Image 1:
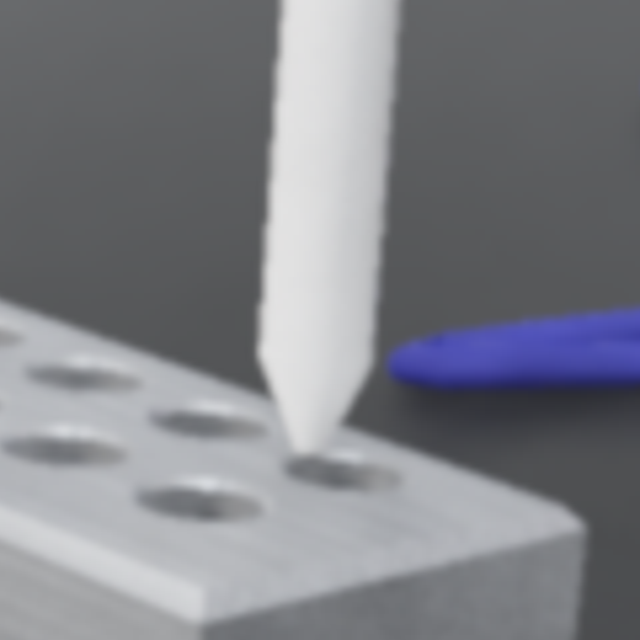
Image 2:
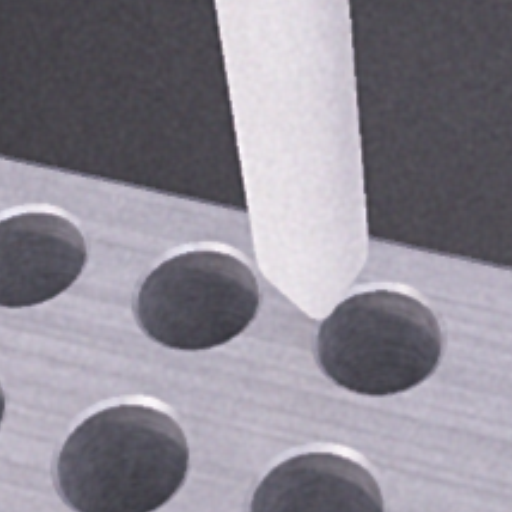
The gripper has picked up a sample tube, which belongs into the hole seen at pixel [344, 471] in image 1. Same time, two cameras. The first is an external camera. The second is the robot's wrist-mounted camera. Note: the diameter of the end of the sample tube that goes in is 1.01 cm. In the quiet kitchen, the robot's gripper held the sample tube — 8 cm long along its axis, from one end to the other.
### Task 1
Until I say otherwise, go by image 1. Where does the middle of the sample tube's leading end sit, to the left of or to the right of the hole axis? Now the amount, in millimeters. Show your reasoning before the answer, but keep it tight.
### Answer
Tip at (309, 449), hole at (344, 471)
Gap along the axis ≈ 0.1 mm
Pushed straight in, it lands at (309, 451)
Its miss has a component of 36.9 px left
Scale that way ≈ 10.67 px/mm
Offset = 36.9 / 10.67 = 3.5 mm
=> Left, 3.5 mm
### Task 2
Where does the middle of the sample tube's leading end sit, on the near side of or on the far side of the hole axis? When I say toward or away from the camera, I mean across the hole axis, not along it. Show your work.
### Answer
Image 1: tip at (309, 449), hole at (344, 471)
Image 2: tip at (319, 307), hole at (379, 337)
Let g be the gap along the axis, d the offset away from image 1's camera, and s the offset to the right in image 1
s ≈ -3.5 mm
In image 1 it looks 1.8 mm out along the axis: 0.96 g + 0.29 d = 1.8
In image 2 it looks 3.2 mm out along the axis: 0.57 g + 0.76 d + 0.32 s = 3.2
Solving: g = 0.2 mm, d = 5.5 mm
=> Far side
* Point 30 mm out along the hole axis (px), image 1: (368, 160)
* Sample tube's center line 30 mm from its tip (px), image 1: (331, 142)
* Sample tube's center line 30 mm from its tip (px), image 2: (293, 90)
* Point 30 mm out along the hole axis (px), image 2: (361, 121)
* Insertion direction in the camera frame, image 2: [0.05, 0.70, 0.71]
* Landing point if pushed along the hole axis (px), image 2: (319, 308)
